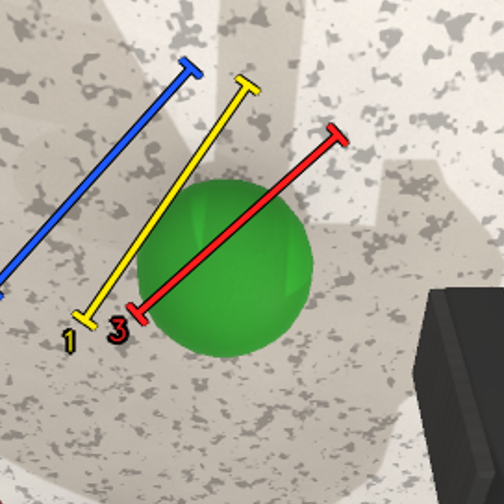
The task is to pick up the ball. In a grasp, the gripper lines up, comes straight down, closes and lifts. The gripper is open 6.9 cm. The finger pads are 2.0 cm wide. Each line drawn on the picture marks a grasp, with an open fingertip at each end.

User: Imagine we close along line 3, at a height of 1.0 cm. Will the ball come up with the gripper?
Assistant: Yes
